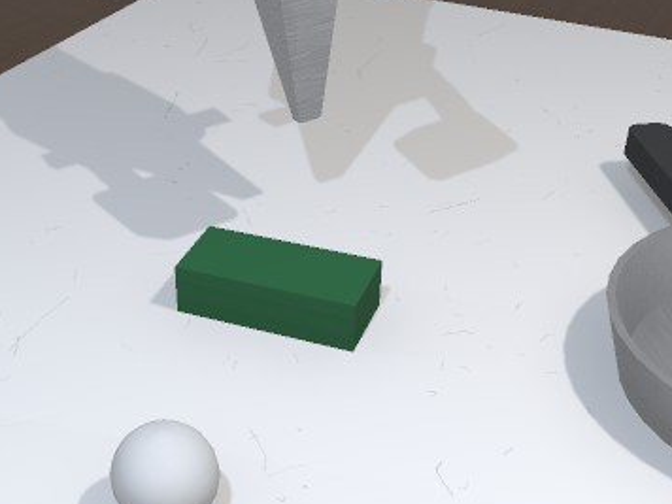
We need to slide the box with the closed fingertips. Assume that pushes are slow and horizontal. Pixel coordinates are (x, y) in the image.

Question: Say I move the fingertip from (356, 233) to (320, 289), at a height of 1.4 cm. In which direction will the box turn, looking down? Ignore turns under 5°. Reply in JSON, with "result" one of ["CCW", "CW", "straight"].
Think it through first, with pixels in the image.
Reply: In the image, it goes mostly down.
The center of mass is at (278, 286). Projected to the push's height, it's at (278, 281).
The push's line passes right of the center of mass.
Pushing down, right of the center of mass, turns it clockwise.
Answer: {"result": "CW"}
